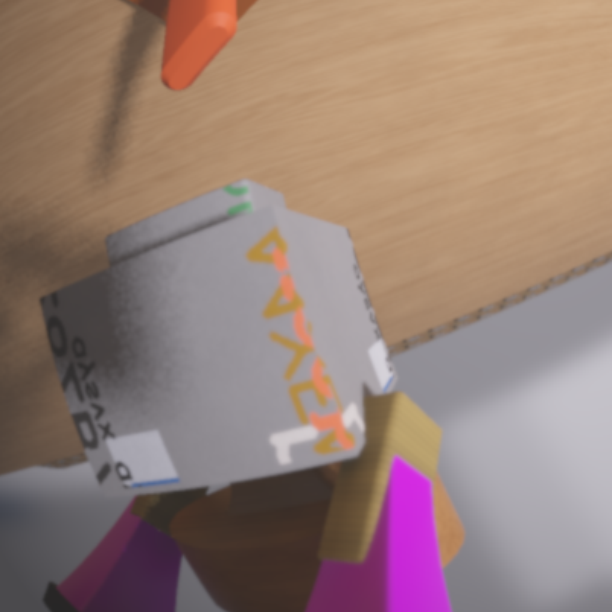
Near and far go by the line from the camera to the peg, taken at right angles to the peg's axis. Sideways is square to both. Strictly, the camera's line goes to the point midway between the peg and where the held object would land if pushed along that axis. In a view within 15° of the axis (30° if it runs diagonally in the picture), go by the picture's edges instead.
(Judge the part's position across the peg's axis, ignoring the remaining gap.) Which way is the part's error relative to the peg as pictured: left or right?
Left
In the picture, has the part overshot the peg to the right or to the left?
It has overshot to the left.
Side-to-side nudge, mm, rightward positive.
2.4 mm
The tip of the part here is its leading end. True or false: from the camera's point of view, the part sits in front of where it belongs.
False
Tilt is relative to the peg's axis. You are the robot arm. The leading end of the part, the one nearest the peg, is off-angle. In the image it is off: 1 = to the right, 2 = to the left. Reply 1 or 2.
2
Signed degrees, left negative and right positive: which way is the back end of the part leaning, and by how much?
+5°
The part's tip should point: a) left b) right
b
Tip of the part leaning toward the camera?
Yes
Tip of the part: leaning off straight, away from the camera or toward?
Toward
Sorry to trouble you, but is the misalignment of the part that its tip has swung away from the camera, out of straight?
No
